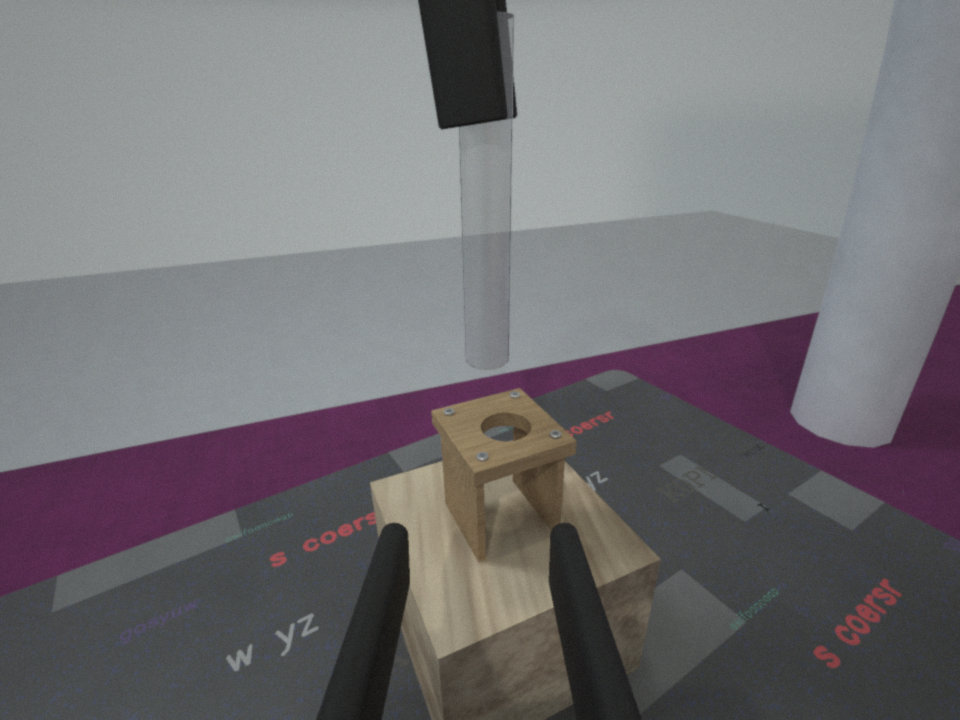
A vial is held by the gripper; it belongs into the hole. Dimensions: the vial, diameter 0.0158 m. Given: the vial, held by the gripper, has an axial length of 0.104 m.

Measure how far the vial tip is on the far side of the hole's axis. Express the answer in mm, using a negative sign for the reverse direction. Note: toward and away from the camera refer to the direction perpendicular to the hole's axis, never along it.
5

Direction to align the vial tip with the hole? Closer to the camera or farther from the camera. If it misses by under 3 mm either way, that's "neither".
closer

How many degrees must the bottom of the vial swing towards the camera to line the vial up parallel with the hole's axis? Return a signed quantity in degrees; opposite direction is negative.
0

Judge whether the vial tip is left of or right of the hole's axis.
left

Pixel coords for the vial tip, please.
(487, 360)

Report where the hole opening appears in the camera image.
(505, 426)

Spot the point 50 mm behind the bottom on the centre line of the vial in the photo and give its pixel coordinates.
(486, 220)

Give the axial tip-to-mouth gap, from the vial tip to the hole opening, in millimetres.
25 mm

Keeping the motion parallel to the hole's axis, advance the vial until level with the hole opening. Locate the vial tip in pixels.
(488, 418)

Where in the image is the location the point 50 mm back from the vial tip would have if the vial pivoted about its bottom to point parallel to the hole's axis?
(484, 220)
